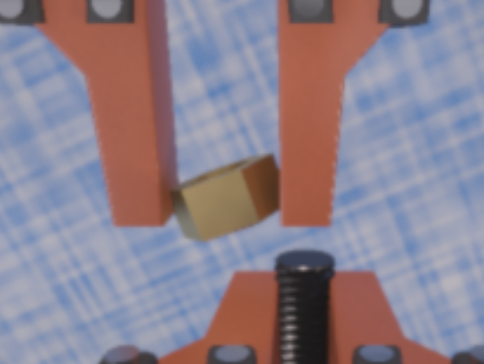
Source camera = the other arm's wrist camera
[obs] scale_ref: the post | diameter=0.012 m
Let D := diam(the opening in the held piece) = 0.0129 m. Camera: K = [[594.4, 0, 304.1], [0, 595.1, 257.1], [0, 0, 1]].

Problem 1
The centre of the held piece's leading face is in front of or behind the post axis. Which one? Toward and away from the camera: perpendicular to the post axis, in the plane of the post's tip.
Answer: Behind
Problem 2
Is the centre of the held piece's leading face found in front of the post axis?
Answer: No
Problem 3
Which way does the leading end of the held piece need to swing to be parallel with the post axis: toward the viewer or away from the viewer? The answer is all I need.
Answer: Away
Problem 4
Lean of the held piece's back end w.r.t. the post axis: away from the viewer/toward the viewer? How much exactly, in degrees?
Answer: Away, 2.8°
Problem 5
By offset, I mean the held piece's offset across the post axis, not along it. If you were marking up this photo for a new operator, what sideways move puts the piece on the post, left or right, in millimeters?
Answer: Right, 12.7 mm
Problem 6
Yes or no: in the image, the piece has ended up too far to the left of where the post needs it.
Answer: Yes
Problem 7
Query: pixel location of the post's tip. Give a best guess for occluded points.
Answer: [304, 257]
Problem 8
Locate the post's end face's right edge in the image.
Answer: [335, 257]
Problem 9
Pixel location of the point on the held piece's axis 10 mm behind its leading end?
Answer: [218, 172]
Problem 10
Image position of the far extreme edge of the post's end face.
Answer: [303, 248]
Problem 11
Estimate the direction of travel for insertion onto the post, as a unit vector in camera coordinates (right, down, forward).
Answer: [0.00, 0.95, 0.31]
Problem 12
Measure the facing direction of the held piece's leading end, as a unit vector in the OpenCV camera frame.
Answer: [0.33, 0.91, 0.27]
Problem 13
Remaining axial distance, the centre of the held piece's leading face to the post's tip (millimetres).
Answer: 5.5 mm
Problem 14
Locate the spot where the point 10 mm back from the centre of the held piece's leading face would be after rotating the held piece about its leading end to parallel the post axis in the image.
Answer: [235, 170]
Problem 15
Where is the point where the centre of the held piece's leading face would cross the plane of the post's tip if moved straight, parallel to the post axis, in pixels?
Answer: [238, 248]
